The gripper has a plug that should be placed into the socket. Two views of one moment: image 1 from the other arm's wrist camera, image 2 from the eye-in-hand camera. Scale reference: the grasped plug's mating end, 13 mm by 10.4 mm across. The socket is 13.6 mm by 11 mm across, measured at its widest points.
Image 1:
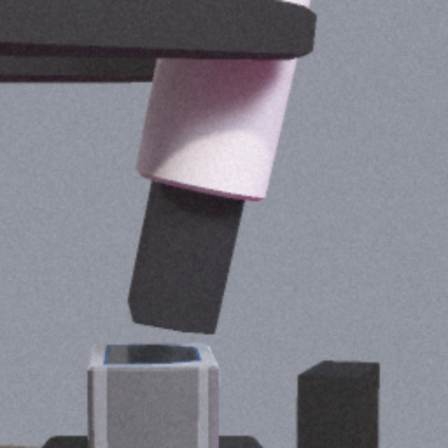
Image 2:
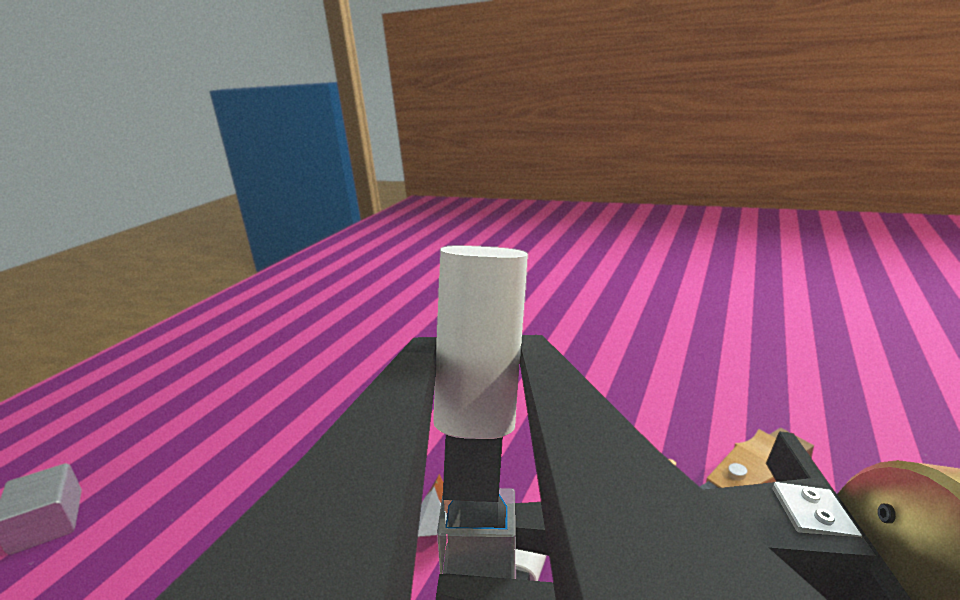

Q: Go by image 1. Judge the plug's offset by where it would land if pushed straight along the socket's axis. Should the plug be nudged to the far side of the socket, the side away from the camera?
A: No

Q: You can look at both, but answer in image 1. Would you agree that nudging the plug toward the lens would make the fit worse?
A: No

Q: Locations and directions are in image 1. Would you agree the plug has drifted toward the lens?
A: No

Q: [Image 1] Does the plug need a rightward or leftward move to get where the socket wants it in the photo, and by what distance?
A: Leftward, 2.3 mm

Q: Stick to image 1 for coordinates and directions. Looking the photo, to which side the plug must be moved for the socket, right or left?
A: Left

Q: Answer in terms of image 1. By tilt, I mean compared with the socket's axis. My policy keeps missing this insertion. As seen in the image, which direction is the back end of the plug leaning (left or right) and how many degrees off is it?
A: Right, 12 degrees

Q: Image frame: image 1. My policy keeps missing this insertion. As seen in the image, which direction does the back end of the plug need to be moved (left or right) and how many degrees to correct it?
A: Left, 12 degrees

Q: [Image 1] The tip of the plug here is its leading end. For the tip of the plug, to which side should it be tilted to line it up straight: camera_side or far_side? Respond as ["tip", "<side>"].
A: ["tip", "camera_side"]

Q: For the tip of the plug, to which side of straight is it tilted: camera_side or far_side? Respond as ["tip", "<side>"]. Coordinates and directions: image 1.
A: ["tip", "far_side"]
